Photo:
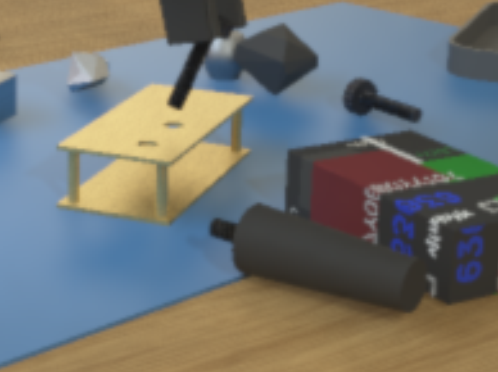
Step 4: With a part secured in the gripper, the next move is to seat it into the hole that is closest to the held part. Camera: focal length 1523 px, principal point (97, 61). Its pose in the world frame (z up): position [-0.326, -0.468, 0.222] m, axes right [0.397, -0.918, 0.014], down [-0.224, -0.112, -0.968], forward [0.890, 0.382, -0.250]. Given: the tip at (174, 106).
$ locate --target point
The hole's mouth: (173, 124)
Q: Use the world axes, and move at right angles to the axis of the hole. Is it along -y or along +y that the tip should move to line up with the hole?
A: +y

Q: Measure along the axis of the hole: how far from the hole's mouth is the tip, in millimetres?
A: 10.5 mm

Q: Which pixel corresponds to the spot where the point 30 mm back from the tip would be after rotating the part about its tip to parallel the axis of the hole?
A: (176, 39)

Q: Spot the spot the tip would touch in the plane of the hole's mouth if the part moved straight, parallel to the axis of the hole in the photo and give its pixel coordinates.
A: (173, 130)

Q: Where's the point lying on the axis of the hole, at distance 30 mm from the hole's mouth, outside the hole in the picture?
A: (175, 58)

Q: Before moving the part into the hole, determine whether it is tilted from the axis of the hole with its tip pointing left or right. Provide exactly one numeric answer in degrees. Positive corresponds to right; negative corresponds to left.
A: -21.8

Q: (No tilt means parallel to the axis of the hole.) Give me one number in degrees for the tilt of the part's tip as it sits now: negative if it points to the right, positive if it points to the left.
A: +21.8°

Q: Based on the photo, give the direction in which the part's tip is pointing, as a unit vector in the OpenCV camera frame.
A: [-0.38, 0.89, 0.23]

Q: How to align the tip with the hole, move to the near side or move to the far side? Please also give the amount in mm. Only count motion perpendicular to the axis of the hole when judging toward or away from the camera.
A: Can't tell exactly from this view: somewhere between 5.0 mm to the far side and 22.0 mm to the far side. A closer look or another angle would help.

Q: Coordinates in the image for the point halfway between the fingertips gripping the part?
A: (208, 35)

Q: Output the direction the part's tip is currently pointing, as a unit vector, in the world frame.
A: [-0.15, 0.34, -0.93]

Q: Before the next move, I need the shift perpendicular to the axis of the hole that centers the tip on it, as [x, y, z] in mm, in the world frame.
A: [7.3, 2.8, 0.0]

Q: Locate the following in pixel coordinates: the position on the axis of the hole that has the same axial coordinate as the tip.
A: (174, 101)

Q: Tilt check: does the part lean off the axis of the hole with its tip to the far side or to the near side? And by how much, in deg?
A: Unclear from this view: somewhere between 22.0° to the near side and 8.0° to the far side. I'd look again from closer, or from another side.
